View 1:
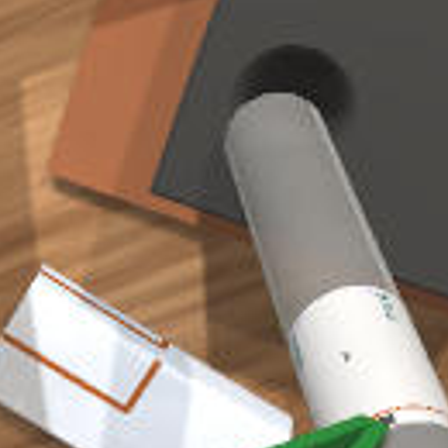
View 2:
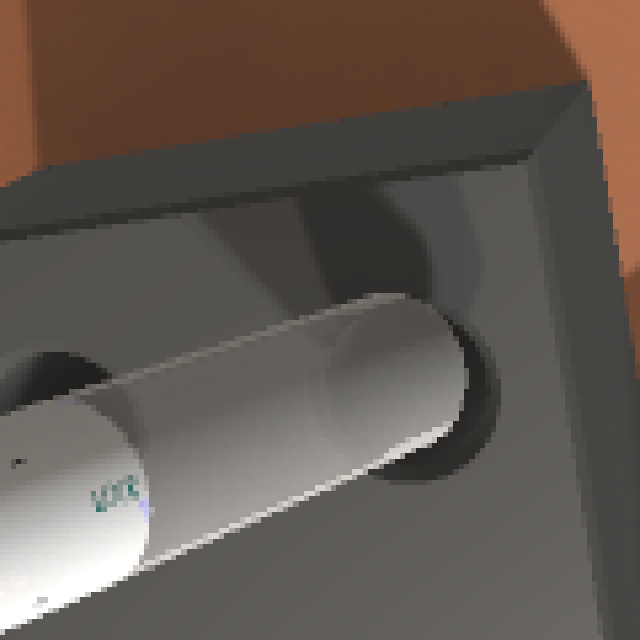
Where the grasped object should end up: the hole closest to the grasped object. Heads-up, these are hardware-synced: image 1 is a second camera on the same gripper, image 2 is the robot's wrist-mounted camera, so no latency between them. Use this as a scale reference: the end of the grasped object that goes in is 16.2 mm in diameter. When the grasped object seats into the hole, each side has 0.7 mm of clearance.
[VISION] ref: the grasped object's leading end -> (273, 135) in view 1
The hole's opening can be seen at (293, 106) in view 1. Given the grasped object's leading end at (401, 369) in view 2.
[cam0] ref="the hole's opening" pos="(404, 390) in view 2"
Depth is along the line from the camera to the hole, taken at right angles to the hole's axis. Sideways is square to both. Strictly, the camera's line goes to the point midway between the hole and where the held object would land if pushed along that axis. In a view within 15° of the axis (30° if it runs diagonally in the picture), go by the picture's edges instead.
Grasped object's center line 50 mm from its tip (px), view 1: (343, 319)
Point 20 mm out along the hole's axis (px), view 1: (282, 145)
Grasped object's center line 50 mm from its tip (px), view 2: (101, 483)
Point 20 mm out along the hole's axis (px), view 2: (365, 445)
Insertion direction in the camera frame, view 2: [0.33, -0.26, 0.91]
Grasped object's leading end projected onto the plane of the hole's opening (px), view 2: (412, 354)
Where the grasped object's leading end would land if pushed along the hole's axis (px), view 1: (277, 123)
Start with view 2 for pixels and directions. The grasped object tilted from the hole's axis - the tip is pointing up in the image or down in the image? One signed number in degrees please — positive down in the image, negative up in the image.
+1
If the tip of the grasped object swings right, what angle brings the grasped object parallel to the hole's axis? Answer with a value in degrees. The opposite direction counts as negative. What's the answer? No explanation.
-20
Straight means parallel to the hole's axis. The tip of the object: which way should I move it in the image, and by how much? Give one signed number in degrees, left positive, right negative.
20°
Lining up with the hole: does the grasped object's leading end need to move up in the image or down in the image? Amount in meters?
Down, 0.004 m
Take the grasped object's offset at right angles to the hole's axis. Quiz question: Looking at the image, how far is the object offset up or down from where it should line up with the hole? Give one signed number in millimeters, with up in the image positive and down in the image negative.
+4 mm
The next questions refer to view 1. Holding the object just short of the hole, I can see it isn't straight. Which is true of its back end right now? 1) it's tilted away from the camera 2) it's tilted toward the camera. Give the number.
1
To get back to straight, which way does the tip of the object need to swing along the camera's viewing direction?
Away from the camera
